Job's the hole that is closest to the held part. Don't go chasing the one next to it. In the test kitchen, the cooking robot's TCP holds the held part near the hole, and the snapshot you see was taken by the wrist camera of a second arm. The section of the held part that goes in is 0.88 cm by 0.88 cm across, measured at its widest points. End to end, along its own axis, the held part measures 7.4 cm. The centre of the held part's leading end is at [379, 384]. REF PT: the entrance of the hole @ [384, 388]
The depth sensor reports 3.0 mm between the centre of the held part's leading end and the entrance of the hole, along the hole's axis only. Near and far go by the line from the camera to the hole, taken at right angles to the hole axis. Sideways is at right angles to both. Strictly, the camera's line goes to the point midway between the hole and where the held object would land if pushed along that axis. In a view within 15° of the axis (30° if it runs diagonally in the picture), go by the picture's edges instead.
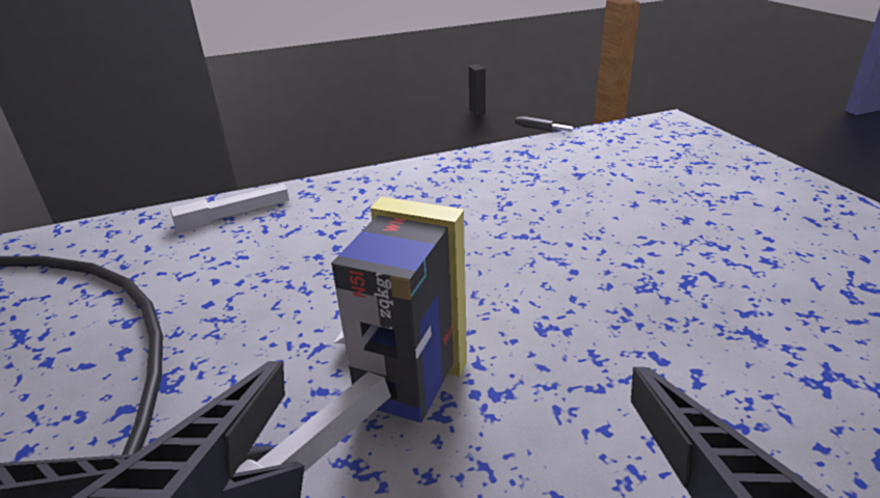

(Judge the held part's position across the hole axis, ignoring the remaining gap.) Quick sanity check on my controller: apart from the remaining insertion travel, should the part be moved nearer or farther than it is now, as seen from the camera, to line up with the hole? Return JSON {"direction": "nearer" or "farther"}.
{"direction": "farther"}

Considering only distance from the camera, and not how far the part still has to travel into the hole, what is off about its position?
It is too close to the camera

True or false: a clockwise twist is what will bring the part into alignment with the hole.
True

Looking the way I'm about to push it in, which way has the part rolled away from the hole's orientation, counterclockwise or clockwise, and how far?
Counterclockwise, 16°.

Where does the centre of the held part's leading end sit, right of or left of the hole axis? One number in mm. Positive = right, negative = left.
-2.7

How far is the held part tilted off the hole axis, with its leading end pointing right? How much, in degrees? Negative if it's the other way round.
15

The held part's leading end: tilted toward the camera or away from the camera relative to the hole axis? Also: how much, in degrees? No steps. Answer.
toward, 8°

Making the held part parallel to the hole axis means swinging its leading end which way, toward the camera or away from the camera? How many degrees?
away, 8°

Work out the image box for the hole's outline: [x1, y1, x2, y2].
[372, 376, 397, 401]

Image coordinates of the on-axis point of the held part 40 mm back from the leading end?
[294, 455]

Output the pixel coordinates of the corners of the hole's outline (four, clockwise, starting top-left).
[372, 376], [395, 382], [397, 401], [374, 394]

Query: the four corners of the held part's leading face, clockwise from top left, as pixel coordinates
[368, 372], [384, 377], [390, 396], [374, 391]

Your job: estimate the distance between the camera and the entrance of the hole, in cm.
23.3 cm

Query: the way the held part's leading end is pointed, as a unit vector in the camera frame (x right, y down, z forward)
[0.63, -0.43, 0.65]

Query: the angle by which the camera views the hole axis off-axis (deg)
53°

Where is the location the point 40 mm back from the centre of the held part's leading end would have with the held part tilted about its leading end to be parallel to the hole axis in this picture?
[323, 470]

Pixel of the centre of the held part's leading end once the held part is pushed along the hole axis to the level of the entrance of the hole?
[382, 378]
